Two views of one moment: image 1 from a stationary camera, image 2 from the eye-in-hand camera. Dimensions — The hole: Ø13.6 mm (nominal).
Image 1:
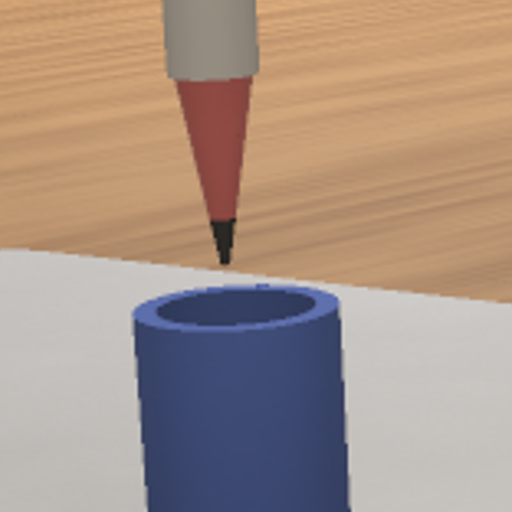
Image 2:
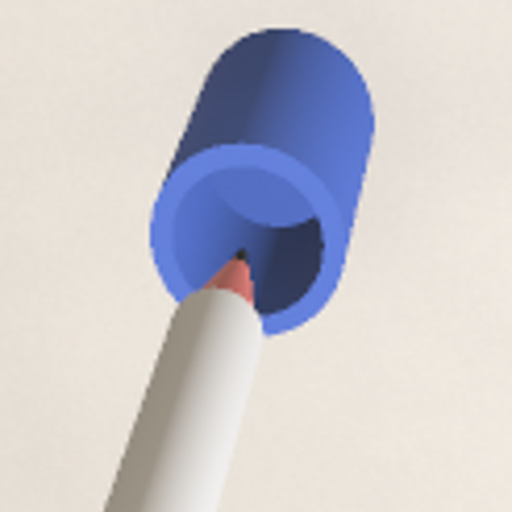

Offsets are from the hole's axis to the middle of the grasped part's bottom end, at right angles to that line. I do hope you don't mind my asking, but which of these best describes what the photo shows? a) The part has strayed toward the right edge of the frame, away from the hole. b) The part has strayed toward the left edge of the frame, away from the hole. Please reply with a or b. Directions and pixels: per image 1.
b

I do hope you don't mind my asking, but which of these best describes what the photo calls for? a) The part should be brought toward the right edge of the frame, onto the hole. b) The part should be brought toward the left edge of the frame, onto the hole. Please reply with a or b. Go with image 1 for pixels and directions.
a

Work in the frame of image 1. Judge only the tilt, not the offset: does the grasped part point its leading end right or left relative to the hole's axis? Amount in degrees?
0°

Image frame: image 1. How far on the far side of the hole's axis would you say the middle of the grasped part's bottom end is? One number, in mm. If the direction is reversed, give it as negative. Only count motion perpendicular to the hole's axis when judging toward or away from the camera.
0.1

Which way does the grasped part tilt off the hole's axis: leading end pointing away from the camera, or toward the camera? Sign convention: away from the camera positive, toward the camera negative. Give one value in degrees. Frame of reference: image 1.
0
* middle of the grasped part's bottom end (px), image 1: (225, 264)
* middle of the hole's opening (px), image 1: (236, 307)
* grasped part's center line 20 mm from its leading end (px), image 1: (210, 23)
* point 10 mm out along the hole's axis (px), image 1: (228, 189)
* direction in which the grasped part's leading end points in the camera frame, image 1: [0.04, 0.94, 0.33]
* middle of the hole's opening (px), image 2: (247, 243)
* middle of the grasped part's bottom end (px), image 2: (242, 252)
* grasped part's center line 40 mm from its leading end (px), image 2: (171, 476)
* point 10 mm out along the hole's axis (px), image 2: (232, 290)
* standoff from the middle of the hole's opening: 3.7 mm
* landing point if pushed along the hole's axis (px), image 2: (247, 235)
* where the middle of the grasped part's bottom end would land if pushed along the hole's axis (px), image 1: (228, 307)
